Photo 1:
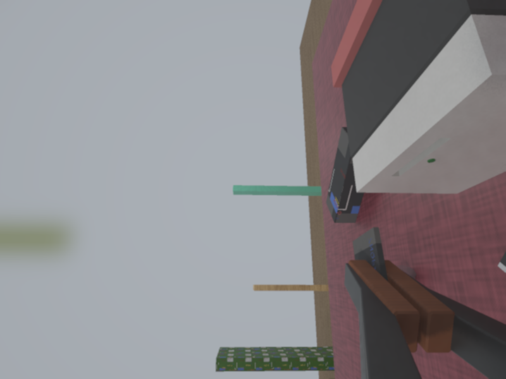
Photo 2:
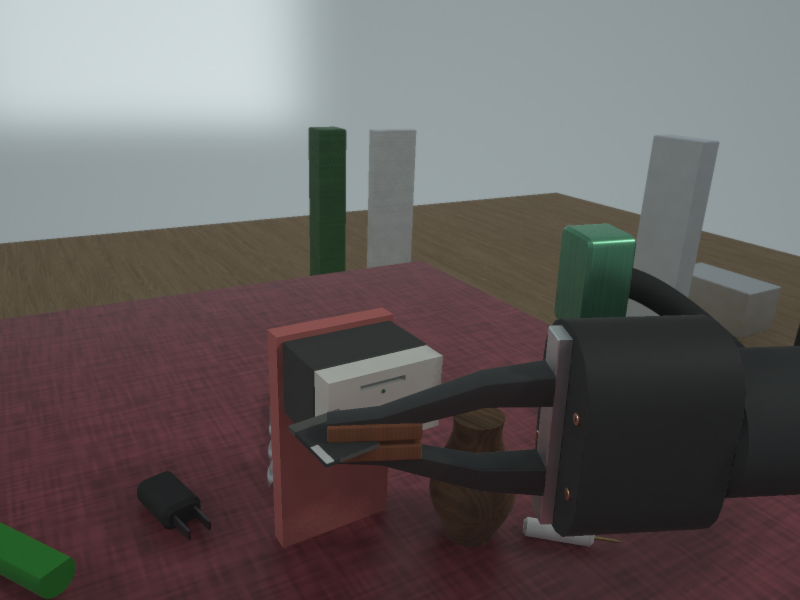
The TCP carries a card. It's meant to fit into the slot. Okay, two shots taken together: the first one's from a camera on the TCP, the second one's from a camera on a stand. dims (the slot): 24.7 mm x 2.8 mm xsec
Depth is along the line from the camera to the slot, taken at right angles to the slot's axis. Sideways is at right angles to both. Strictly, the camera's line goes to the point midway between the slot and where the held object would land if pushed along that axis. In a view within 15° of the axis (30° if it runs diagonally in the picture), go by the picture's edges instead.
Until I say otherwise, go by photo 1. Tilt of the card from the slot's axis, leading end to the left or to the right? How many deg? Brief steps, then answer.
Leading end at (364, 234)
10 mm back along its center line: (368, 259)
If it were straight, that would be at (367, 259)
The difference has a component of 0.6 px to the right
At about 2.65 px/mm, that's 0.6 / 2.65 = 0.2 mm
Its back end leans asin(0.2 / 10) = 1° that way, so its leading end points to the left
Answer: Left, 1°
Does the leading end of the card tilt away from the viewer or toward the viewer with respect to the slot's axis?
Away
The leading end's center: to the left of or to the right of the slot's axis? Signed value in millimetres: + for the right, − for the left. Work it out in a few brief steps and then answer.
Leading end at (364, 234), slot at (417, 159)
Gap along the axis ≈ 13.7 mm
Pushed straight in, it lands at (360, 203)
Its miss has a component of 60.4 px to the left
Scale that way ≈ 3.05 px/mm
Offset = 60.4 / 3.05 = 19.8 mm
Answer: -19.8
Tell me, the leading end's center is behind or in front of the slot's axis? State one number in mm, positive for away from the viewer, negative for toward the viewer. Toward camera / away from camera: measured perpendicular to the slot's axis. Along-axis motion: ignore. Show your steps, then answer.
Photo 1: leading end at (364, 234), slot at (417, 159)
Photo 2: leading end at (314, 419), slot at (383, 383)
Let g be the gap along the axis, d the offset away from photo 1's camera, and s the offset to the right in photo 1
s ≈ -19.8 mm
In photo 1 it looks 26.0 mm out along the axis: 0.93 g + 0.38 d + 0.04 s = 26.0
In photo 2 it looks 29.9 mm across the axis (down is positive): 0.95 d + 0.3 s = 29.9
Solving: g = 13.4 mm, d = 37.7 mm
Answer: 37.7
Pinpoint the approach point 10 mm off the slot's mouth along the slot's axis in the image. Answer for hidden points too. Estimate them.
(423, 192)
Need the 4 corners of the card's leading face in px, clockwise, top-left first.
(352, 241), (373, 226), (378, 226), (357, 241)
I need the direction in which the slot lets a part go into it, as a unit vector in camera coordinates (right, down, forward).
[0.00, -0.94, 0.33]
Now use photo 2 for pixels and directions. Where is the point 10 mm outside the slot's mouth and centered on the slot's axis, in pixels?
(394, 391)
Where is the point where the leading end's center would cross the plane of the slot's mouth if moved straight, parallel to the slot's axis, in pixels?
(300, 404)
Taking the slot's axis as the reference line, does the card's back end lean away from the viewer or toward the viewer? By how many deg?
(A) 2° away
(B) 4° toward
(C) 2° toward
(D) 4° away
A
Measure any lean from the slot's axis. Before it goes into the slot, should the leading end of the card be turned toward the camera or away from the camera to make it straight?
away
